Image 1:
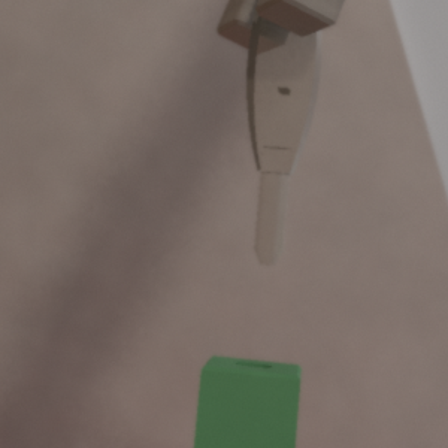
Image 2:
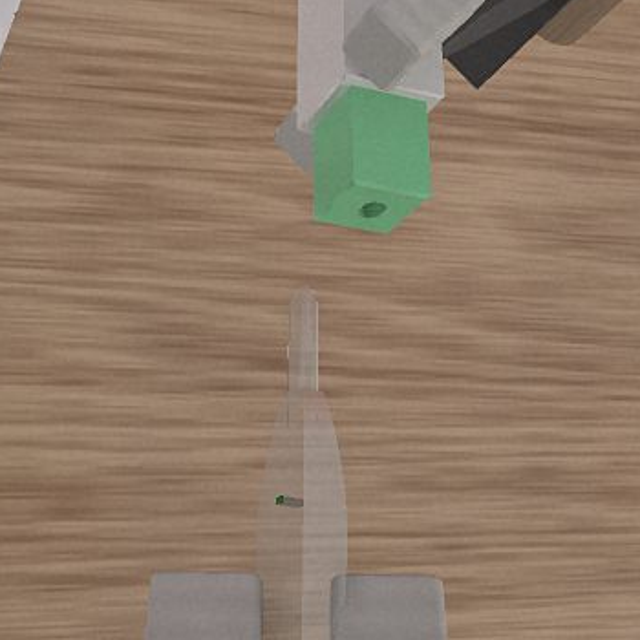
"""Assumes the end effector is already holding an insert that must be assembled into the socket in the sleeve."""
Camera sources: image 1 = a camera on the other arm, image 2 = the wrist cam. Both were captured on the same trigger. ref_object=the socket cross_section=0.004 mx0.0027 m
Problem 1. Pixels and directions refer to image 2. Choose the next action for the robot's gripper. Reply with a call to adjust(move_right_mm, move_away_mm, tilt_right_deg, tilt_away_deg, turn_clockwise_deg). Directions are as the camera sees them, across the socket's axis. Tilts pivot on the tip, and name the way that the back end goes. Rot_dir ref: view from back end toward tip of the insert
adjust(7.2, 3.5, 0, 0, -9)
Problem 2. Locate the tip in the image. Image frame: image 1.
(267, 264)
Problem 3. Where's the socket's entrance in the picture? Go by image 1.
(253, 365)
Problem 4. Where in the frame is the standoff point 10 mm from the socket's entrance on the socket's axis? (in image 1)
(261, 271)
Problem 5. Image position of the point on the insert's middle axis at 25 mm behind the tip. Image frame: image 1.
(285, 57)
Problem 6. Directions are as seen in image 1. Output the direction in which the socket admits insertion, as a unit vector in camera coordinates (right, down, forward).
[-0.09, 0.98, -0.16]
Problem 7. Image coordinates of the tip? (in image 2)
(303, 289)
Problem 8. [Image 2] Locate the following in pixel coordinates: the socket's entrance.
(371, 210)
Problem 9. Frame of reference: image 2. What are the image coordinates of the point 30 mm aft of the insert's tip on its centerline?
(300, 608)
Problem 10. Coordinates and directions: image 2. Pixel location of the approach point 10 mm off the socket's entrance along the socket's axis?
(374, 297)
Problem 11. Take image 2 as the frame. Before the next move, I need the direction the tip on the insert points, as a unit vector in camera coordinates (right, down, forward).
[0.02, -0.85, 0.52]
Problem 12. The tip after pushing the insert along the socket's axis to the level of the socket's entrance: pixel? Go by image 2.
(304, 196)
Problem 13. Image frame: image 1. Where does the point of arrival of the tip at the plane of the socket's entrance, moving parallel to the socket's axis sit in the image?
(259, 355)
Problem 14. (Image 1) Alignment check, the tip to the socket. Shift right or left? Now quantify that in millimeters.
Left, 0.6 mm
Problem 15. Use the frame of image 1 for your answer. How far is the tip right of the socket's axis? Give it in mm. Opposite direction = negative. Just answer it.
0.6
